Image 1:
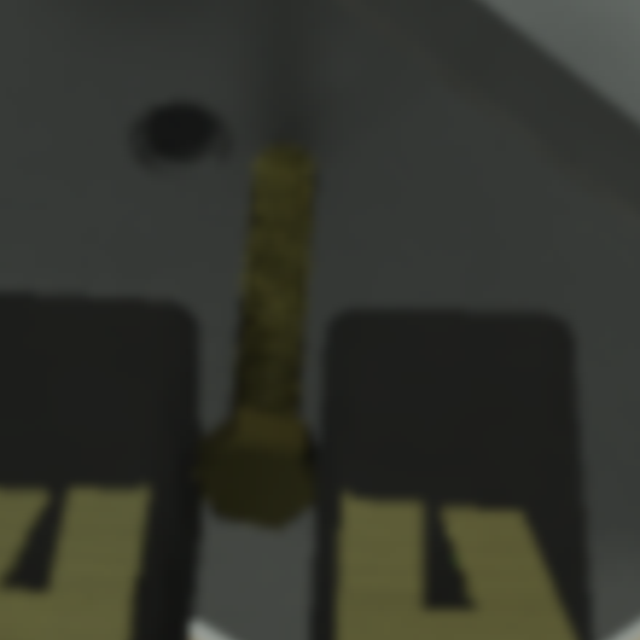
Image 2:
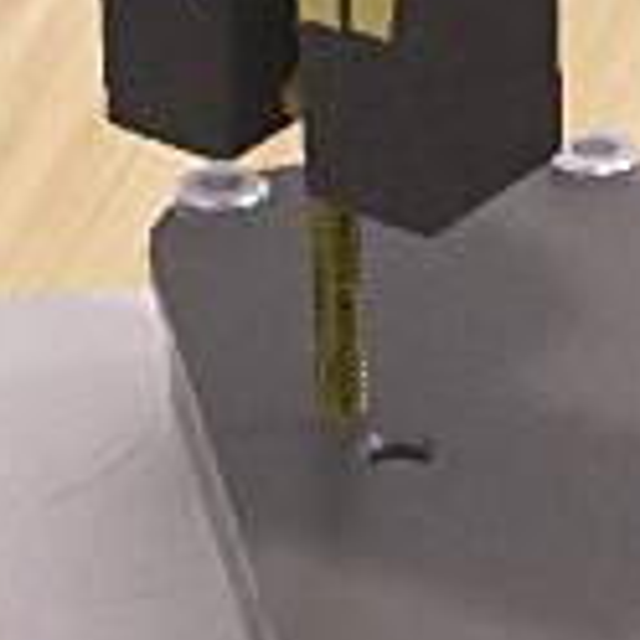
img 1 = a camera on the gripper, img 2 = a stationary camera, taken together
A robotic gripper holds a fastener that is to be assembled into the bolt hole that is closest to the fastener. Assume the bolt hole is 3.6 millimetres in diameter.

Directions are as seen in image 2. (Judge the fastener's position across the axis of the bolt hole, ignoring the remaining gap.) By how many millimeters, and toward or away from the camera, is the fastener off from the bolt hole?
4 mm away from the camera.

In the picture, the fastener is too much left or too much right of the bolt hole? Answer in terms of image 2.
Too much left

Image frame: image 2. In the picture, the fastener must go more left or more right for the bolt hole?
More right

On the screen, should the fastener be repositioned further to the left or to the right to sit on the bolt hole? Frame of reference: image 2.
It should be repositioned further to the right.

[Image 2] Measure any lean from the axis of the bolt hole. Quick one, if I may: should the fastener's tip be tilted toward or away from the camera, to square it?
Toward

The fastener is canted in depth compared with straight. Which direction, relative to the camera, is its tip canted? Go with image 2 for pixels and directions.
Away from the camera

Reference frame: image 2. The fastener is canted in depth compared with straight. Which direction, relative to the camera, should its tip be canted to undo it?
Toward the camera
